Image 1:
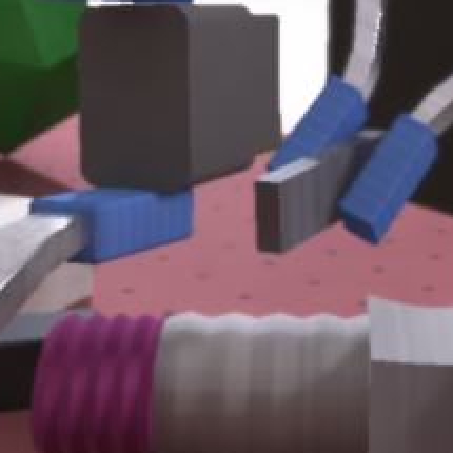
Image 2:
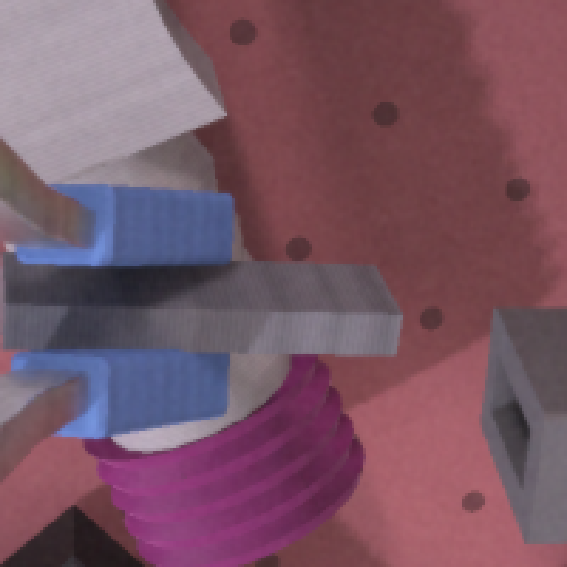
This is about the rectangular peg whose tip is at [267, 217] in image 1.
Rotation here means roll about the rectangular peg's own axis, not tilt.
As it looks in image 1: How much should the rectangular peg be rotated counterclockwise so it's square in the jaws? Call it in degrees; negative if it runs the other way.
-23
